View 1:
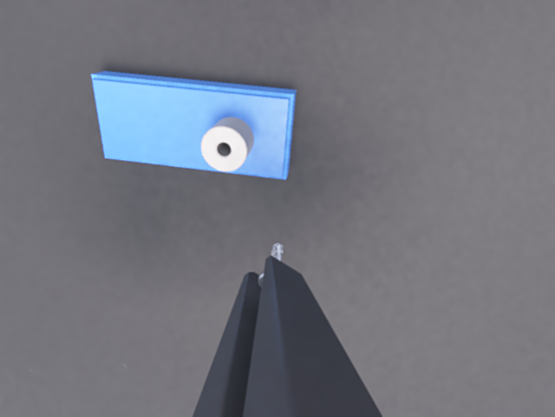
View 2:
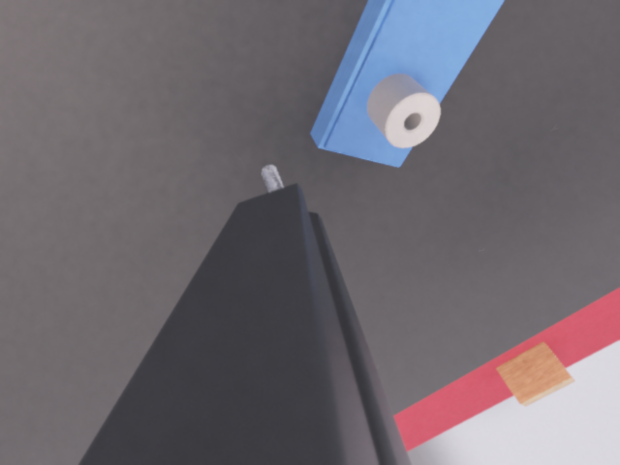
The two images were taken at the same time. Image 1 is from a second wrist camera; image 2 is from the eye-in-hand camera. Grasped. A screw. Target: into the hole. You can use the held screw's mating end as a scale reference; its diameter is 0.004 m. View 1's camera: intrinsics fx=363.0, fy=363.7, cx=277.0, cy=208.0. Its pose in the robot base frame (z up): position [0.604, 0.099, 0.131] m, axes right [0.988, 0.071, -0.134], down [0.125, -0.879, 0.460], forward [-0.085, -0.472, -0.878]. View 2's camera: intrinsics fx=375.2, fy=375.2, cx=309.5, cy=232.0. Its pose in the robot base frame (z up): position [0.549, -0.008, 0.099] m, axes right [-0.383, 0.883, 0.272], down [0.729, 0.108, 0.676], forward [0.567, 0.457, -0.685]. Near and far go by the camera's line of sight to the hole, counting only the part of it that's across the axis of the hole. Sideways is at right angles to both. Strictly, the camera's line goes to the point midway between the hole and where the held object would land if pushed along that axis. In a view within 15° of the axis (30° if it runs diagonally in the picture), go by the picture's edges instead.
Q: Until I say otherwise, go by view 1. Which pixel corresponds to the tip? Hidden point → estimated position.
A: (278, 247)
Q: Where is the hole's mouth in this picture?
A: (223, 149)
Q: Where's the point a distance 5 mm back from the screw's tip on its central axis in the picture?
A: (276, 255)
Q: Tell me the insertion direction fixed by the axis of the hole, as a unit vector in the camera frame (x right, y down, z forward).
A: [0.13, -0.46, 0.88]
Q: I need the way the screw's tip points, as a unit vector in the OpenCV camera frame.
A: [0.13, -0.46, 0.88]
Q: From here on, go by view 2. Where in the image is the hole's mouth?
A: (413, 122)
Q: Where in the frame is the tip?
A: (269, 171)
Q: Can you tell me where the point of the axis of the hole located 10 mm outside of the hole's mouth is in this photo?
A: (432, 142)
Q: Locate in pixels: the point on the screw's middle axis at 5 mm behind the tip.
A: (273, 182)
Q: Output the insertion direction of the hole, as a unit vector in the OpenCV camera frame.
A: [-0.27, -0.68, 0.68]
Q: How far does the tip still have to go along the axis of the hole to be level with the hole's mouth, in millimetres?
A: 2.7 mm
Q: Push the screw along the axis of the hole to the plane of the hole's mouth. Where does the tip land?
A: (267, 165)
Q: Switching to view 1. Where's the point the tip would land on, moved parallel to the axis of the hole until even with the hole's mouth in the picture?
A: (279, 243)
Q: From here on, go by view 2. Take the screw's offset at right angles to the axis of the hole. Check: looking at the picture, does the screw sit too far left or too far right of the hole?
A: Too far left
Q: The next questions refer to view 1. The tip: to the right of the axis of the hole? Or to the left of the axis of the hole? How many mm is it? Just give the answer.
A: Right, 31.0 mm
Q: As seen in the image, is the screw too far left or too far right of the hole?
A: Too far right
